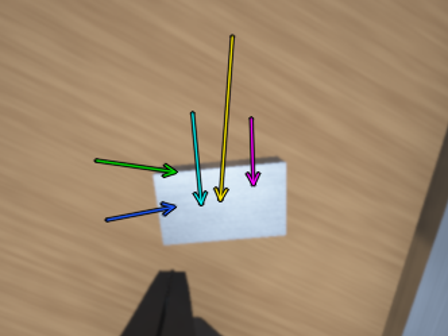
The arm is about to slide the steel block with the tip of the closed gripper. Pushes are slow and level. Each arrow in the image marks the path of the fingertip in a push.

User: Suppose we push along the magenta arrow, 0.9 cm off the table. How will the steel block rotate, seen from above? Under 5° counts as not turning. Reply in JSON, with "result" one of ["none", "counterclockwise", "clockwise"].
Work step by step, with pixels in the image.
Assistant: The push goes from (251, 118) to (253, 184).
In the image, it goes mostly down.
The center of mass is at (220, 200).
The push's line passes right of the center of mass.
Pushing down, right of the center of mass, turns it clockwise.
Answer: {"result": "clockwise"}
